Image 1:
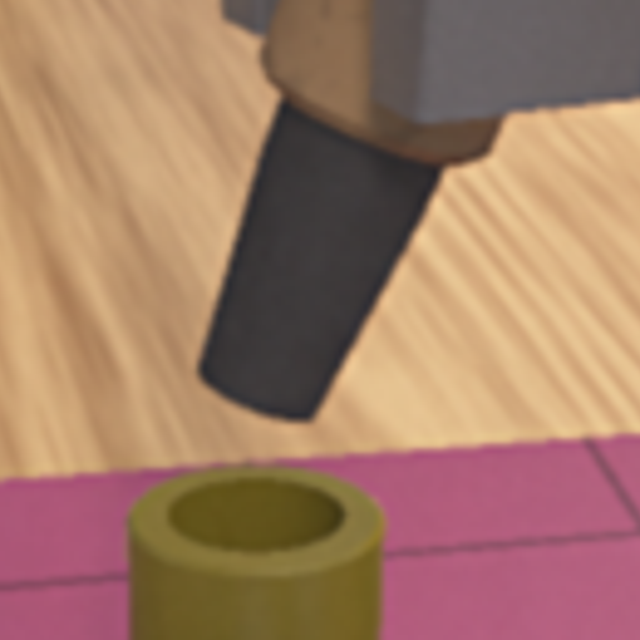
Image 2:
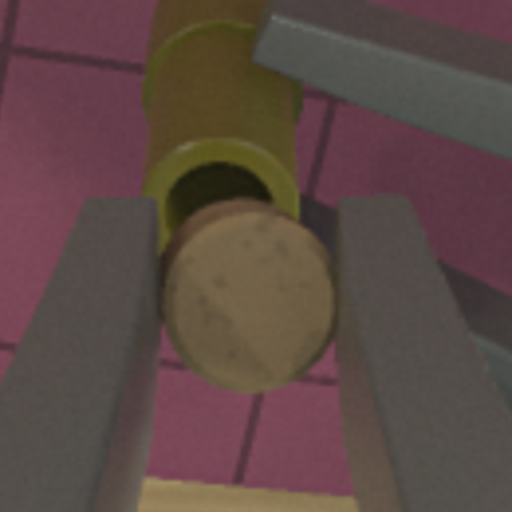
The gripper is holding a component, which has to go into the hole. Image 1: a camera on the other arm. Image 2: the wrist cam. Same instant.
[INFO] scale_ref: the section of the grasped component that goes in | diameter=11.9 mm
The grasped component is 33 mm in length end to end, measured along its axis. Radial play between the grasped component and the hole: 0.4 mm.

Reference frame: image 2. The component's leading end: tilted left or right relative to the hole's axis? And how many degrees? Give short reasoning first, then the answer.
Leading end at [217, 250]
30 mm back along its center line: [250, 299]
If it were straight, that would be at [212, 406]
The difference has a component of 34.6 px right
At about 10.77 px/mm, that's 34.6 / 10.77 = 3.2 mm
Its rear end leans asin(3.2 / 30) = 6° that way, so its leading end points left
Final answer: Left, 6°
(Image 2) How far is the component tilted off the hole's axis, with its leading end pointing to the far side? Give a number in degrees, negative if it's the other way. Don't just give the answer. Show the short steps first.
Leading end at [217, 250]
30 mm back along its center line: [250, 299]
If it were straight, that would be at [212, 406]
The difference has a component of 95.8 px to the near side
At about 9.32 px/mm, that's 95.8 / 9.32 = 10.3 mm
Its rear end leans asin(10.3 / 30) = 20° that way, so its leading end points to the far side
Final answer: 20
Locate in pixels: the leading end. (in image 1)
[256, 391]
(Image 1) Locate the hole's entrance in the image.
[256, 514]
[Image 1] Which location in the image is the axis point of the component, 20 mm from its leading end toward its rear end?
[366, 125]
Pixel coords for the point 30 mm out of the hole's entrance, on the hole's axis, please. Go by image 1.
[257, 94]
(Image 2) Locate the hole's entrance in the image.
[219, 211]
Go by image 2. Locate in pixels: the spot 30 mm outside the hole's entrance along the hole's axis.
[215, 353]
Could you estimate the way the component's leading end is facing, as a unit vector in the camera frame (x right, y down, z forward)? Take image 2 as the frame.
[-0.17, -0.01, 0.99]
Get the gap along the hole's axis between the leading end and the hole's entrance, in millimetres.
9.2 mm
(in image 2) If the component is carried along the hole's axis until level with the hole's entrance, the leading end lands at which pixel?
[219, 211]
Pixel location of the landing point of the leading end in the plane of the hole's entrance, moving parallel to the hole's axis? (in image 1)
[256, 513]
